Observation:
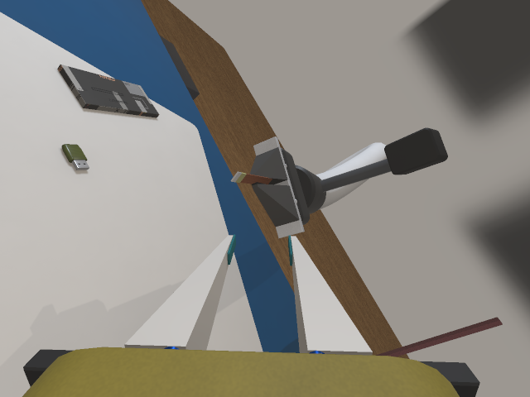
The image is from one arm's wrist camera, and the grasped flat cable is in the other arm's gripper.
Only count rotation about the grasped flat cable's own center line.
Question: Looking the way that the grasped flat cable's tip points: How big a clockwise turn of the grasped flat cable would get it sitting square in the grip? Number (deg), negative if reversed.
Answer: -30
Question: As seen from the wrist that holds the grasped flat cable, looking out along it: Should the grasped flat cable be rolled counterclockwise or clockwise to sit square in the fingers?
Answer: Counterclockwise
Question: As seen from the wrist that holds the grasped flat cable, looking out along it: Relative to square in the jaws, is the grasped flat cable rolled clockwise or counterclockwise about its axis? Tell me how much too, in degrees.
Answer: Clockwise, 30 degrees
